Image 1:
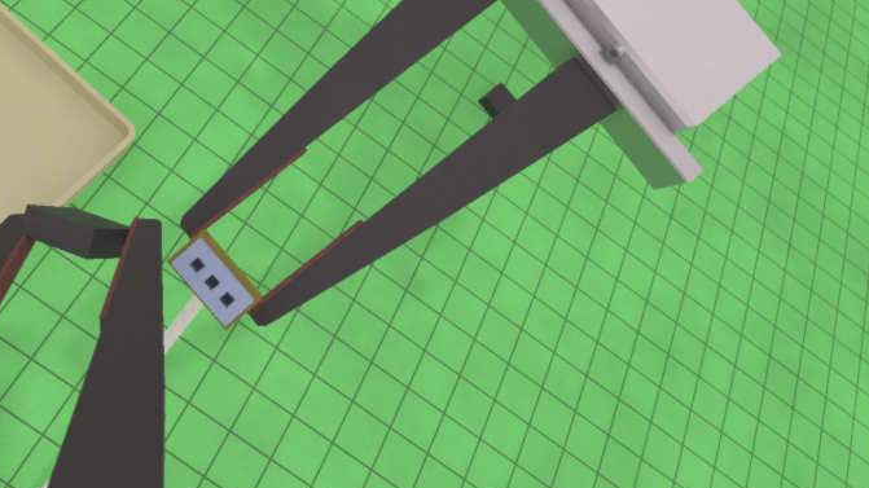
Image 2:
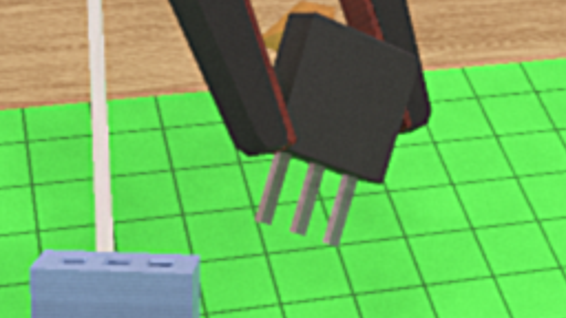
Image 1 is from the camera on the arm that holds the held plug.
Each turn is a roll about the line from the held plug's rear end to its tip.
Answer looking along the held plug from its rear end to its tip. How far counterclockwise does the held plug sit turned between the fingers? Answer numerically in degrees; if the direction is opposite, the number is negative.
-14.6
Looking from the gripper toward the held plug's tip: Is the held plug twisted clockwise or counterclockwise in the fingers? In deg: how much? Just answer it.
clockwise, 14.6 deg
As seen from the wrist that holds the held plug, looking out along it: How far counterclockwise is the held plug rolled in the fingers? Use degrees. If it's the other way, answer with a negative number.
-14.6
